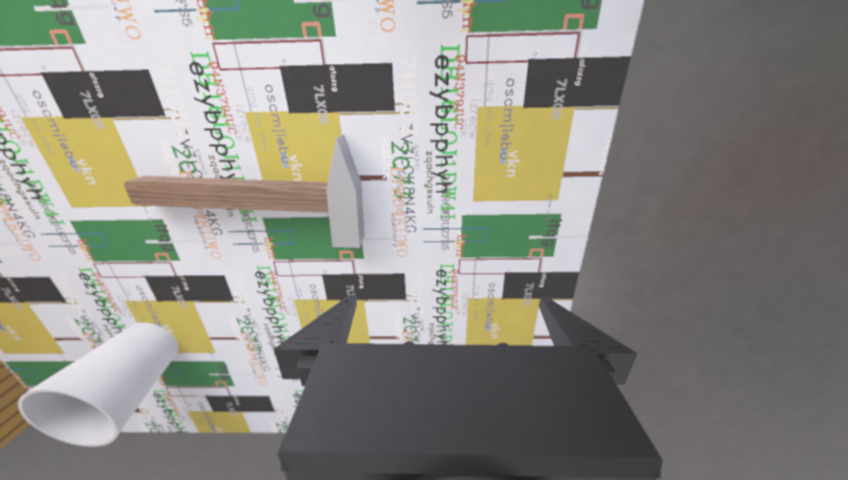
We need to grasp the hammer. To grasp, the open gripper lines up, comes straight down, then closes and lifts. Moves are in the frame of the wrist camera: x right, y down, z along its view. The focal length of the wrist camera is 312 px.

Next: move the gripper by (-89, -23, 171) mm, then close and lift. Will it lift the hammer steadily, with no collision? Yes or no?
No

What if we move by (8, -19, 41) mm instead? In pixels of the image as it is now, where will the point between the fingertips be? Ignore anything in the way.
(454, 260)

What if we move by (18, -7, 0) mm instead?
(482, 287)
